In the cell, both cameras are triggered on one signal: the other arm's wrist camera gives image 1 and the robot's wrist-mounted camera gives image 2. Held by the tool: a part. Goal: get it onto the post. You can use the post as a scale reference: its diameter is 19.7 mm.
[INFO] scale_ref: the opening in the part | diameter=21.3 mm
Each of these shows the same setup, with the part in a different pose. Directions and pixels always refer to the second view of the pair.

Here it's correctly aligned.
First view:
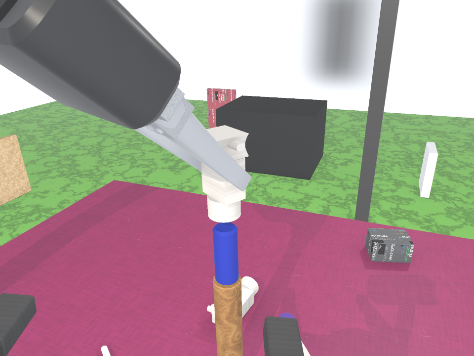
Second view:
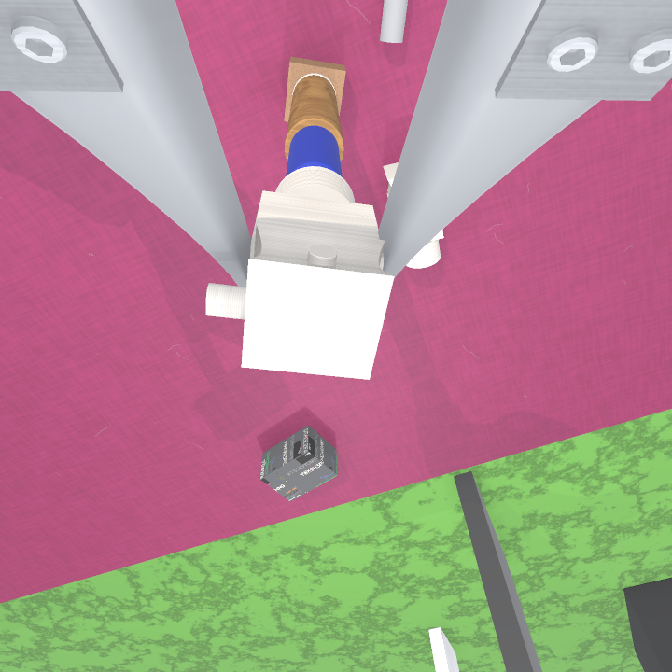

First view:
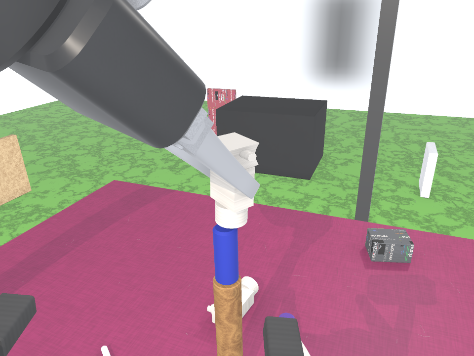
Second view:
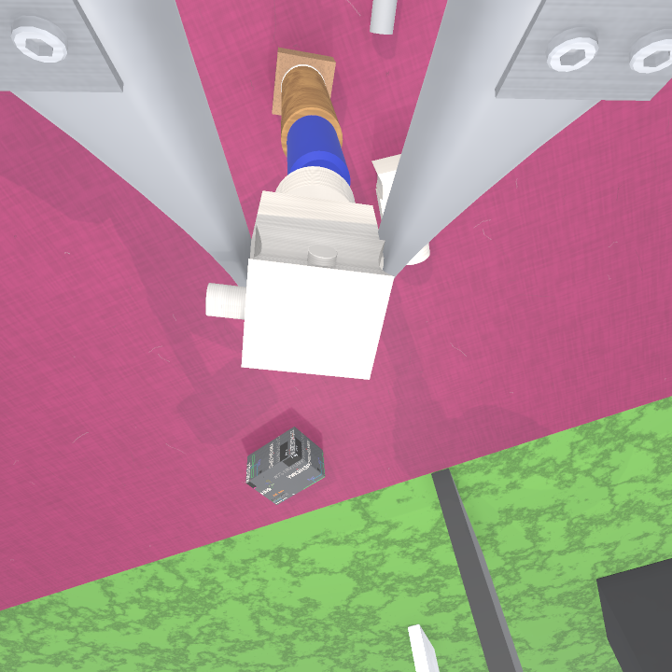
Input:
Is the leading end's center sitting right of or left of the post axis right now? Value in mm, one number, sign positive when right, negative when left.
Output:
-2.7
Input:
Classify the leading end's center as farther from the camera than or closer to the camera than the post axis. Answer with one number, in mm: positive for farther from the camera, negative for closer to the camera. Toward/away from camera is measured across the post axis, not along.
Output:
4.9
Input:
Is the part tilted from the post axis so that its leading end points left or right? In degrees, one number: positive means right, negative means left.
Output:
3
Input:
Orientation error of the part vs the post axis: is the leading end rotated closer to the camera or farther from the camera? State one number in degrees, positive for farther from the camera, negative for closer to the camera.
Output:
0
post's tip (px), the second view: [319, 184]
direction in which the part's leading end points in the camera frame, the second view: [-0.03, -0.57, 0.82]

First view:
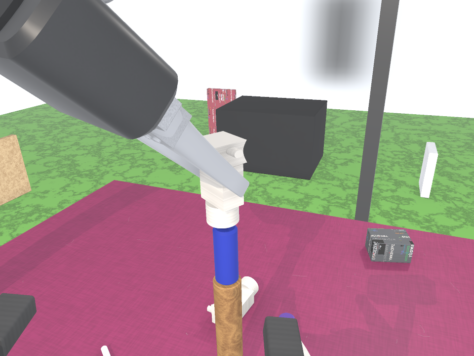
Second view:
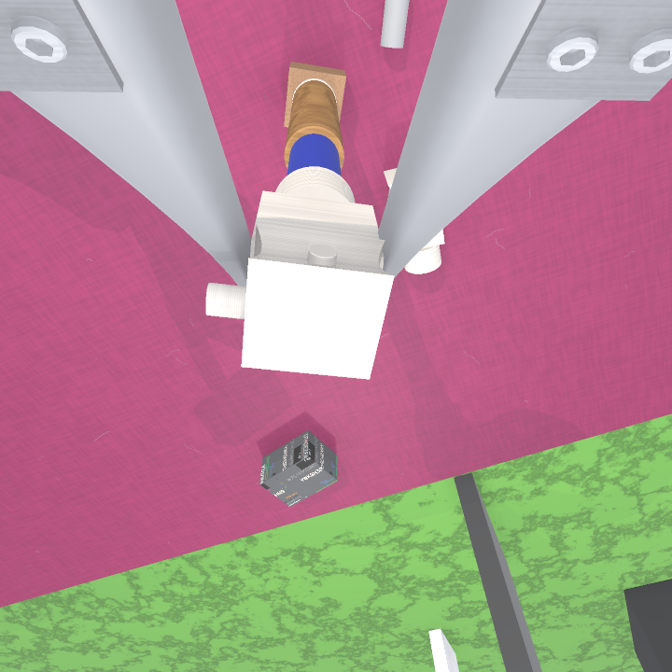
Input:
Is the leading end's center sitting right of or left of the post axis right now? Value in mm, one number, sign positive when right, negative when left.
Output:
0.0
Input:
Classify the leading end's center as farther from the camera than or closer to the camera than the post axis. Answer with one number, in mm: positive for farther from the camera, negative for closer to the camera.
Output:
-1.9
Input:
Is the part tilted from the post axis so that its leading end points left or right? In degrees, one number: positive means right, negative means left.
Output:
0
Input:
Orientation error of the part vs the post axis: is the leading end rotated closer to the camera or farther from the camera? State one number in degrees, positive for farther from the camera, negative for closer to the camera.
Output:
0
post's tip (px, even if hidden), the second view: [314, 204]
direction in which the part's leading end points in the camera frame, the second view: [-0.03, -0.57, 0.82]

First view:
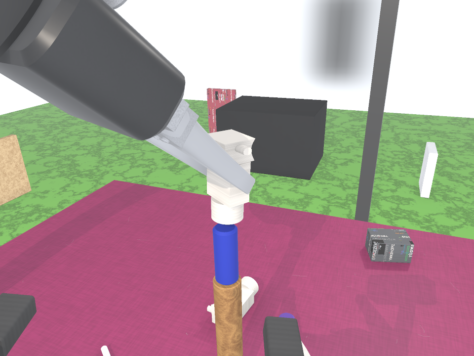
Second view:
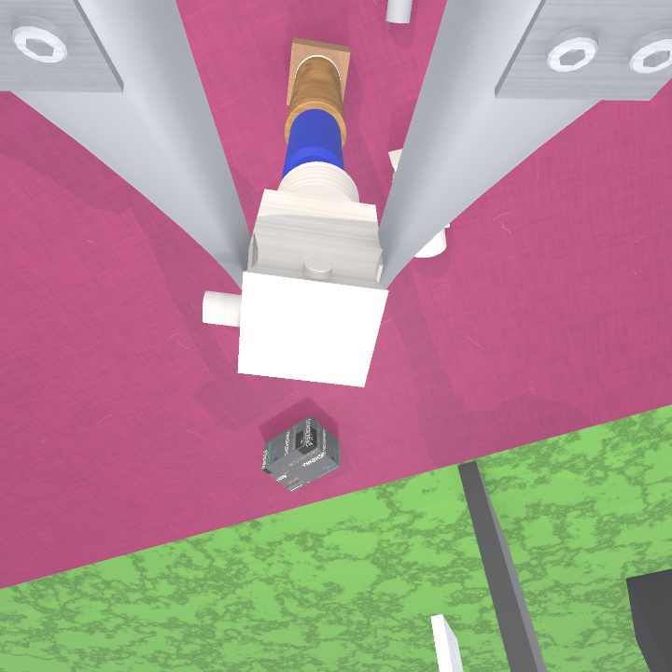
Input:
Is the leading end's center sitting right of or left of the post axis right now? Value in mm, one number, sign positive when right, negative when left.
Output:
1.6
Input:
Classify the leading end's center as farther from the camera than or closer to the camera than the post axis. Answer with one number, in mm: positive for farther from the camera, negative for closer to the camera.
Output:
4.1
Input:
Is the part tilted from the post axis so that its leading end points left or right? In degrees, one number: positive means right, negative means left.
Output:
1
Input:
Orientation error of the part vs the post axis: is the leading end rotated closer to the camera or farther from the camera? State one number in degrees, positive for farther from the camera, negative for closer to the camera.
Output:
-2
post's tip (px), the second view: [313, 180]
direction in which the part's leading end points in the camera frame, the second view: [0.00, -0.62, 0.78]
